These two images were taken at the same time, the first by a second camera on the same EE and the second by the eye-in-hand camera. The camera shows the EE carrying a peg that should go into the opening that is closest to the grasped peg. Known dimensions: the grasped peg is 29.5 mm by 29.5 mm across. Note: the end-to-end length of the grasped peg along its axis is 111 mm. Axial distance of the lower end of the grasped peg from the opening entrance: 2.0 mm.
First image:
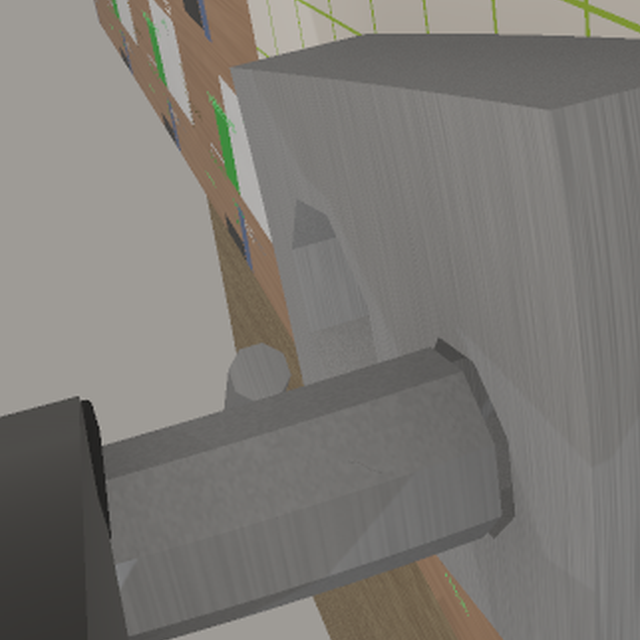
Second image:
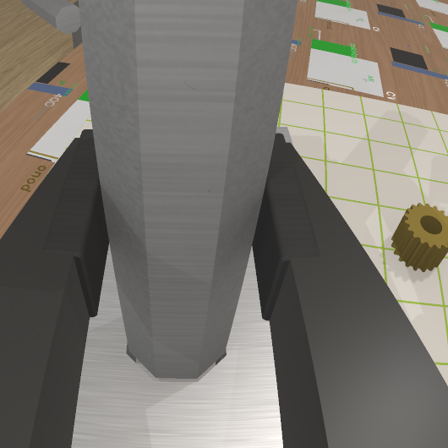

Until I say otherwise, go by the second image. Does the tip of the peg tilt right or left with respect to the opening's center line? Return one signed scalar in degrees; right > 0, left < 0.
0

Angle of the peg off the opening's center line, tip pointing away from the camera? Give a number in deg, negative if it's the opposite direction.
0

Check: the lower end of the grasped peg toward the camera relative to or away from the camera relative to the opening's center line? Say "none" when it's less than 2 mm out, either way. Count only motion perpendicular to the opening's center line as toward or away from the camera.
none
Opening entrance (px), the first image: (467, 438)
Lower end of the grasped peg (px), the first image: (457, 442)
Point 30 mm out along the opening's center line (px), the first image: (292, 496)
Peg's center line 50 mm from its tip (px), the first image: (156, 538)
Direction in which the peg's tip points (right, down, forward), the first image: [0.96, -0.28, 0.00]
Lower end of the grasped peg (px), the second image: (177, 335)
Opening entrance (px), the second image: (176, 337)
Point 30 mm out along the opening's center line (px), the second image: (178, 288)
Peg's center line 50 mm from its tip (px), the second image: (180, 238)
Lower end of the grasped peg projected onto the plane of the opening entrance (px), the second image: (177, 338)
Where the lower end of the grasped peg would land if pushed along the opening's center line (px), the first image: (469, 439)
